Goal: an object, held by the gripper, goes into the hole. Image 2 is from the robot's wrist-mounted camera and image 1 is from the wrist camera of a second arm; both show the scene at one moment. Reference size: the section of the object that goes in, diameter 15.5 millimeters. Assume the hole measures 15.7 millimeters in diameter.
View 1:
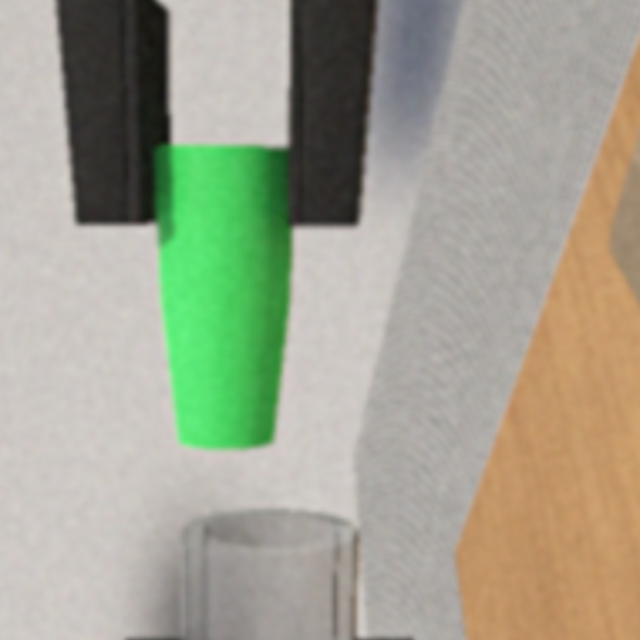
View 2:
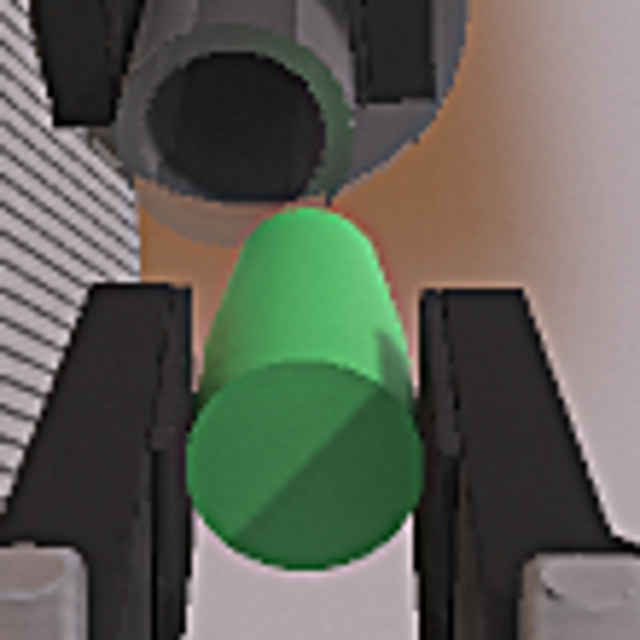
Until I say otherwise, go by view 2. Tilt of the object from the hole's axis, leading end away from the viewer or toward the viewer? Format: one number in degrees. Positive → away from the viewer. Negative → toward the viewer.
0.0
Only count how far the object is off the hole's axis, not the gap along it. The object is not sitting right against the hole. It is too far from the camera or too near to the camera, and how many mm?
Too far from the camera, by 9 mm.
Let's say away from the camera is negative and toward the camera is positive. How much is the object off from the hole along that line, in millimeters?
-9 mm
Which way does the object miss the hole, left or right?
right
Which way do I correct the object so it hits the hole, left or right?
left
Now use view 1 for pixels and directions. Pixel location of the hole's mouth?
(270, 529)
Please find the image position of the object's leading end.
(226, 440)
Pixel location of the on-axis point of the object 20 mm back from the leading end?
(225, 272)
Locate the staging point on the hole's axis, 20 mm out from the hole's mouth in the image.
(272, 357)
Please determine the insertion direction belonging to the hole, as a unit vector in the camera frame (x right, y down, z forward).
[-0.01, 0.96, 0.29]
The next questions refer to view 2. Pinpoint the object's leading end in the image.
(306, 273)
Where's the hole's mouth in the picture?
(233, 137)
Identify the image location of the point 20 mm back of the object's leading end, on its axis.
(305, 379)
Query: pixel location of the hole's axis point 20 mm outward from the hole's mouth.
(224, 224)
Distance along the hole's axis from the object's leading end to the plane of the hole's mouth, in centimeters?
0.9 cm
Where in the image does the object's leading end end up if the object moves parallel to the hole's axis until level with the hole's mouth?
(307, 234)
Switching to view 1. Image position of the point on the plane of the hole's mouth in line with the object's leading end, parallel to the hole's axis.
(226, 510)
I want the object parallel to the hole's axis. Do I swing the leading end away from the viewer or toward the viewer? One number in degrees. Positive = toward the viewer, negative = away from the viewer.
0.0
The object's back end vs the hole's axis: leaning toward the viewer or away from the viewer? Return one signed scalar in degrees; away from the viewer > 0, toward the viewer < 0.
0.0
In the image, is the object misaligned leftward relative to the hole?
Yes
